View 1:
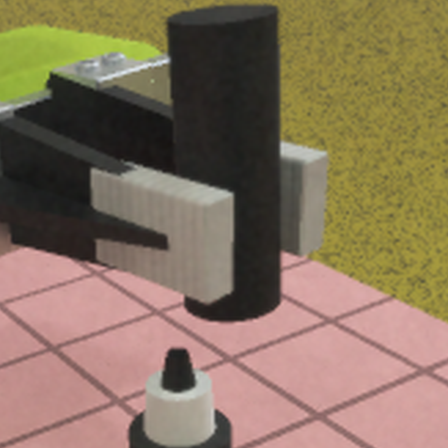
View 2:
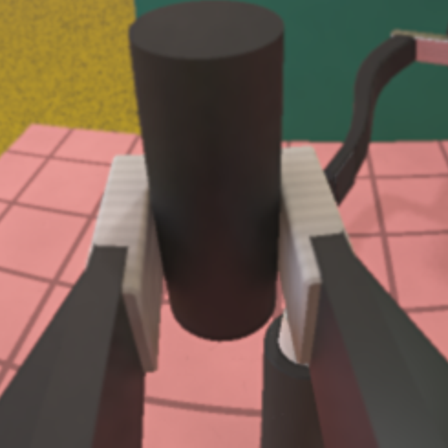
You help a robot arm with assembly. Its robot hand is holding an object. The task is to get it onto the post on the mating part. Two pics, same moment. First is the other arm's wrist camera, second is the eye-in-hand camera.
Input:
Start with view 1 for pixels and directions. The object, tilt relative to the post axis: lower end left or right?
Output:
Right
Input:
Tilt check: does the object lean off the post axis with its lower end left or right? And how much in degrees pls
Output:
2.2° right
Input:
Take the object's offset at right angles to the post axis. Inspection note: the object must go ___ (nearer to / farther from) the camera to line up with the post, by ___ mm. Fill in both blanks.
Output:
Nearer to, 15.1 mm
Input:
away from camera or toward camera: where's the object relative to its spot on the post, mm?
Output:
away from camera, 15.1 mm
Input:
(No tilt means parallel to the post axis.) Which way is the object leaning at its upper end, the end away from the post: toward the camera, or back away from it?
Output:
Back away from it
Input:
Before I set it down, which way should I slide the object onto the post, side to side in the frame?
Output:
Left
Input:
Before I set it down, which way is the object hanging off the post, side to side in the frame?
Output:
Right
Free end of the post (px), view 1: (177, 352)
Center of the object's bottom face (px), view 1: (232, 302)
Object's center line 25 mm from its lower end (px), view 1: (228, 179)
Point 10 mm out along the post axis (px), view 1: (176, 305)
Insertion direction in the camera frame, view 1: [0.07, 0.82, 0.57]
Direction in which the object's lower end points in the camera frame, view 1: [0.10, 0.84, 0.53]
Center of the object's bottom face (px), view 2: (223, 299)
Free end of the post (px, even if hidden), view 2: (318, 290)
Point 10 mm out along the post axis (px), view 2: (322, 255)
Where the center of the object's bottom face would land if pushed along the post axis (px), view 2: (223, 309)
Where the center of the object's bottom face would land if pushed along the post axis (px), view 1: (232, 315)
